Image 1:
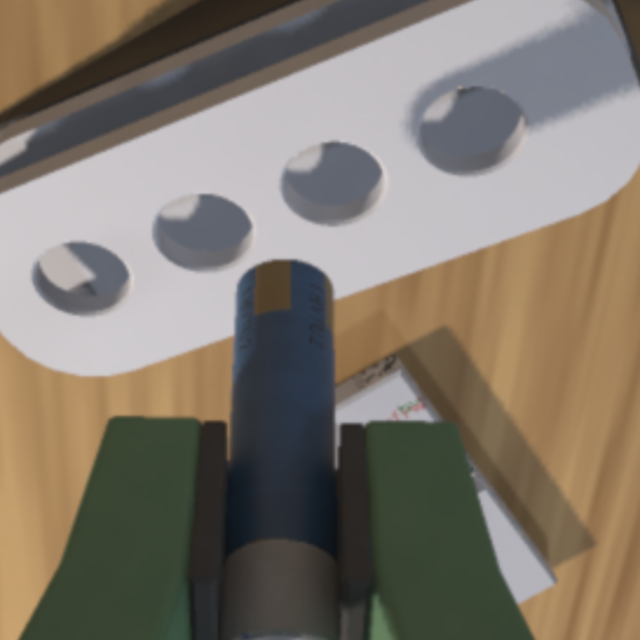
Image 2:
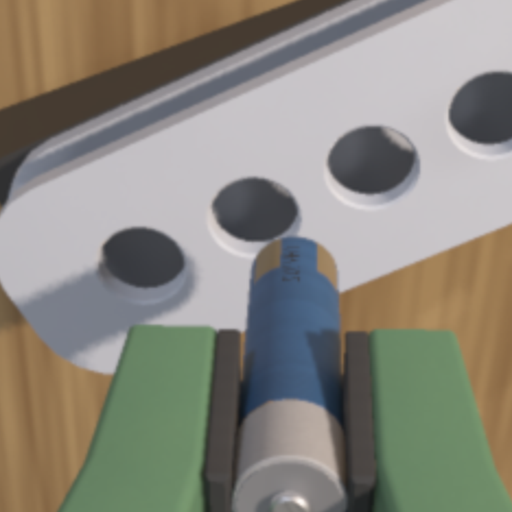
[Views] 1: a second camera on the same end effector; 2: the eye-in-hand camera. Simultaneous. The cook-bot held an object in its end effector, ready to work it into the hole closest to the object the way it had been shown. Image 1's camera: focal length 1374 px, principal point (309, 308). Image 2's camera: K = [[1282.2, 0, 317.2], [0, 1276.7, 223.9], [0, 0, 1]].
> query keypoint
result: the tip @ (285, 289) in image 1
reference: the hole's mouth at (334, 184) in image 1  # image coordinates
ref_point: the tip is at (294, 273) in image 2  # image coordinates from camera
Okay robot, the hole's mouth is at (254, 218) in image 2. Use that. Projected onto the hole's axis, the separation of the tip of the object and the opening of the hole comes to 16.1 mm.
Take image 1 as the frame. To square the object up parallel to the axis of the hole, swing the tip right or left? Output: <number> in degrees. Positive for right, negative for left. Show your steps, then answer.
Tip at (285, 289)
30 mm back along its center line: (281, 525)
If it were straight, that would be at (281, 509)
The difference has a component of 0.2 px left
At about 10.8 px/mm, that's 0.2 / 10.8 = 0.0 mm
Its back end leans asin(0.0 / 30) = 0° that way
=> 0
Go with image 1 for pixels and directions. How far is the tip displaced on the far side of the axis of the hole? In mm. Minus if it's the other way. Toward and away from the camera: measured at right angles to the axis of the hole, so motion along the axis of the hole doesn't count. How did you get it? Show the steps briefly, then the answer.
Image 1: tip at (285, 289), hole at (334, 184)
Image 2: tip at (294, 273), hole at (254, 218)
Let g be the gap along the axis, d the offset away from image 1's camera, and s the offset to the right in image 1
s ≈ -5.5 mm
In image 1 it looks 11.2 mm out along the axis: 0.62 g + 0.78 d + 0.02 s = 11.2
In image 2 it looks 6.3 mm out along the axis: 0.51 g - 0.86 d + 0.08 s = 6.3
Solving: g = 16.1 mm, d = 1.7 mm
=> 1.7
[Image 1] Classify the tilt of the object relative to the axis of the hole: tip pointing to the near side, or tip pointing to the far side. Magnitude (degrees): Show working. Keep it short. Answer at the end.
If it were straight, the object would be seen about 43° from end-on
It's seen about 47° from end-on
Its back end leans 47 - 43 = 4° to the far side, so its tip points to the near side
=> 4 degrees to the near side
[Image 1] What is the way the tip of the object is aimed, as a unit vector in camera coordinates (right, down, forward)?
[0.00, -0.74, 0.67]
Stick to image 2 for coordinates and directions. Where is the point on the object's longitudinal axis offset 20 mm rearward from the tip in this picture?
(292, 362)
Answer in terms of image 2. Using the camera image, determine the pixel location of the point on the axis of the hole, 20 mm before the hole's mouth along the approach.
(247, 303)
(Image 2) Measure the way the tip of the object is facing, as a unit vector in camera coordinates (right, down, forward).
[-0.01, -0.44, 0.90]
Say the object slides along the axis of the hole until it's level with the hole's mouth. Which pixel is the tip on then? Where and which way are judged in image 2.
(295, 207)
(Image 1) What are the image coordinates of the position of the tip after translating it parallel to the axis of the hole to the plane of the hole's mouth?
(286, 196)
